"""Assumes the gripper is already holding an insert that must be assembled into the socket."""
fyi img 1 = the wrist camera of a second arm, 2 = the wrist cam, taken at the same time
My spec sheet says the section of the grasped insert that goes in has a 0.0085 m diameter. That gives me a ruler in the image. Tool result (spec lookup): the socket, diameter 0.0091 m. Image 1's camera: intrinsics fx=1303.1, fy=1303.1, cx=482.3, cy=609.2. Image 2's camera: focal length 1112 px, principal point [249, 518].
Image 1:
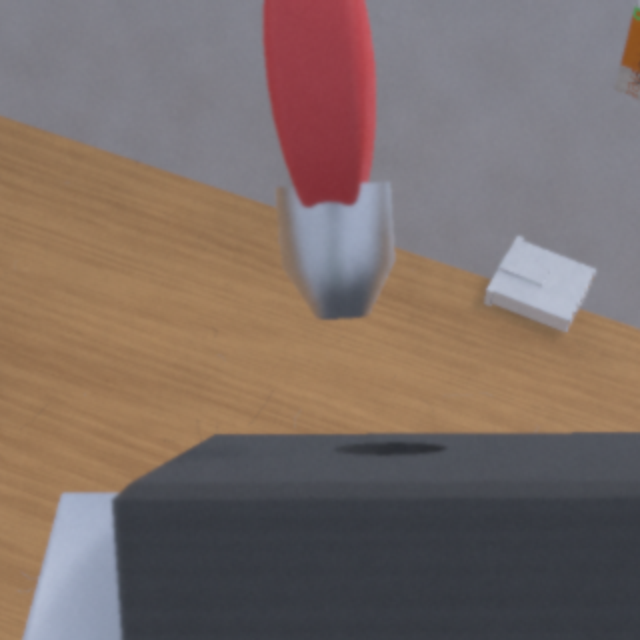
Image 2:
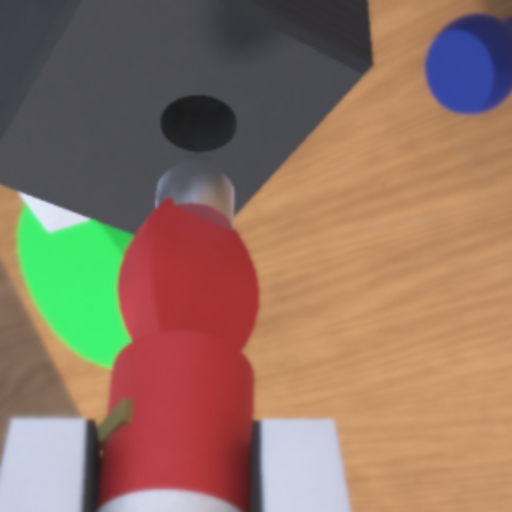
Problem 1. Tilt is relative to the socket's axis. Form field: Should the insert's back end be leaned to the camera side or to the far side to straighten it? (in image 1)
The back end should be leaned 4° to the far side.
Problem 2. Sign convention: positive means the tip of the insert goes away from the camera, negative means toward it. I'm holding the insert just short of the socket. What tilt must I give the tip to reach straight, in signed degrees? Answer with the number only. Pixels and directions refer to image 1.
-4
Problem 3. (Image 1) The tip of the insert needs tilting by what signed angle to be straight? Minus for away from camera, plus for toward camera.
+4°
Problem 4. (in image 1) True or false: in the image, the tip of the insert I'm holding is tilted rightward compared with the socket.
True
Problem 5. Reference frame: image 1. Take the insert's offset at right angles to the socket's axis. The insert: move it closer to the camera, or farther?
Farther
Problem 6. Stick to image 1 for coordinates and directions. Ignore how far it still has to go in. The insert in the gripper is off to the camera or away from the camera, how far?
To the camera, 2 mm.
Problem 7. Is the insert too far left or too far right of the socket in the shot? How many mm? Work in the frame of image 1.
Left, 3 mm
